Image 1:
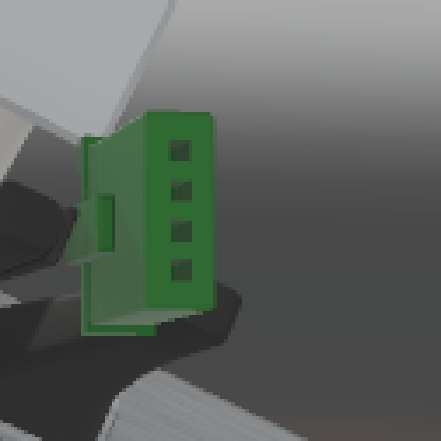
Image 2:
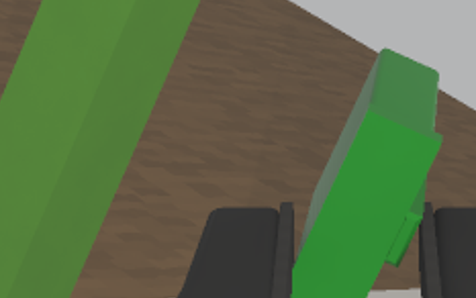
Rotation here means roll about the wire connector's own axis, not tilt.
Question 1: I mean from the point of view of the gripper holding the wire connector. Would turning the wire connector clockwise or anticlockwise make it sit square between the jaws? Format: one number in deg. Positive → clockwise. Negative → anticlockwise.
-24.1
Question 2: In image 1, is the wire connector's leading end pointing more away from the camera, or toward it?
Toward
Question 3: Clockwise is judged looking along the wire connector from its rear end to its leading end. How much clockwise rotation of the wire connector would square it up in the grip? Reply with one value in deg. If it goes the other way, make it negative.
-24.1
